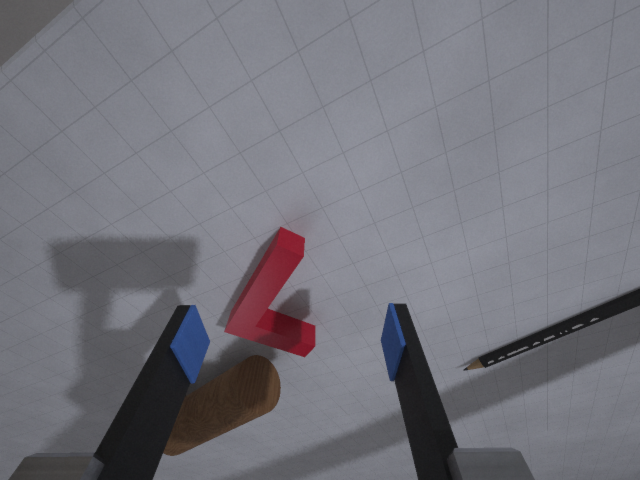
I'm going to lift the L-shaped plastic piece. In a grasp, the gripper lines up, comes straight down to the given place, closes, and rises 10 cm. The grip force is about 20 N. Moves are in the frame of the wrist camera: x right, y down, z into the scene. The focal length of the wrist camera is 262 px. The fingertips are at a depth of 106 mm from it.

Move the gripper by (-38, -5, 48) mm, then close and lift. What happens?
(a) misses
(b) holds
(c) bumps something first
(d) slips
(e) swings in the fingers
b

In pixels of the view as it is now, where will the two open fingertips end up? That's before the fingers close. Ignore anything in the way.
(174, 289) and (299, 288)
